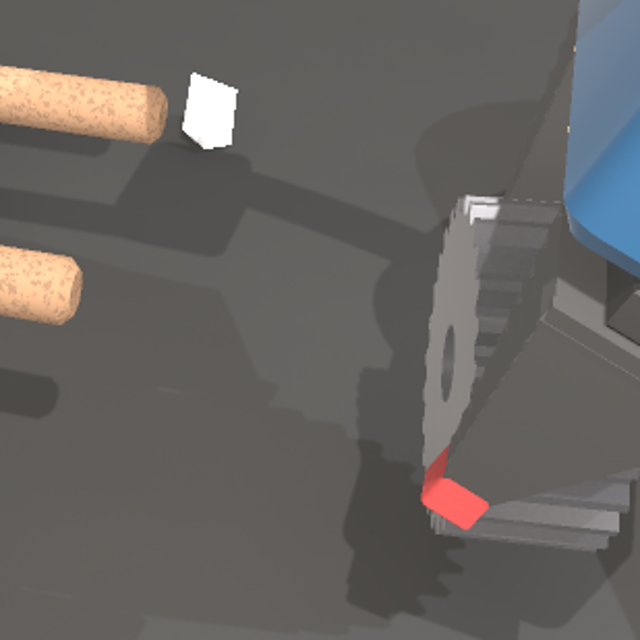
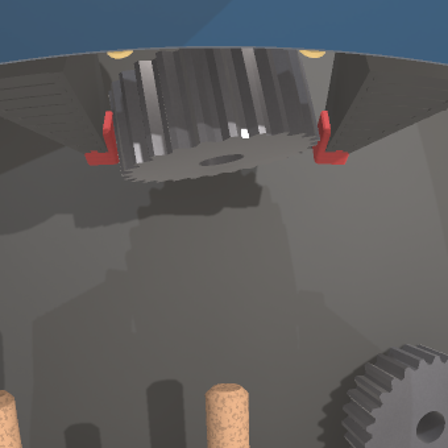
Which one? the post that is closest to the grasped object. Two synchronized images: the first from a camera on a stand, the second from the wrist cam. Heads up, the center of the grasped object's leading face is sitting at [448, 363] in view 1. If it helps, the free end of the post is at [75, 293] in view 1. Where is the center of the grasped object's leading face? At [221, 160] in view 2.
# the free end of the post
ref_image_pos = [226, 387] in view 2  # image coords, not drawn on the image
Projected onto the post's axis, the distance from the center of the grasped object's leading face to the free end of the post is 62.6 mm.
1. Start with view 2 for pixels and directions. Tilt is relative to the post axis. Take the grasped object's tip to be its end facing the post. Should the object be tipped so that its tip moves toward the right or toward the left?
Its tip should move toward the left.
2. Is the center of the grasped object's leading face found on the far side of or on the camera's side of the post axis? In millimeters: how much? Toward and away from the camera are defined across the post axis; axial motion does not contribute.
0.3 mm to the far side
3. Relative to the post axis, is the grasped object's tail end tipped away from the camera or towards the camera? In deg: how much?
1.2° towards
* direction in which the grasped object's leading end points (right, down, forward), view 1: [-0.98, -0.08, 0.17]
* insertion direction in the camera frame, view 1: [-0.95, -0.16, 0.28]
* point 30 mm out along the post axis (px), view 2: [222, 280]
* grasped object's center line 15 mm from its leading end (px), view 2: [211, 108]
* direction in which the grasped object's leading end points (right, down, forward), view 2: [0.18, 0.98, 0.08]
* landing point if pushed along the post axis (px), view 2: [230, 387]
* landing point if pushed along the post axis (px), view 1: [74, 297]
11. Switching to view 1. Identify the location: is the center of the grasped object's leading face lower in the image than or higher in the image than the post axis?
lower
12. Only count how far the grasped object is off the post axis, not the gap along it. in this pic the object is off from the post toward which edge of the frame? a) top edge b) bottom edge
b
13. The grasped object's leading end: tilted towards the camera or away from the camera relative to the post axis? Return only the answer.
towards
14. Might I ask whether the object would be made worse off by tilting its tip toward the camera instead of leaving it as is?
Yes
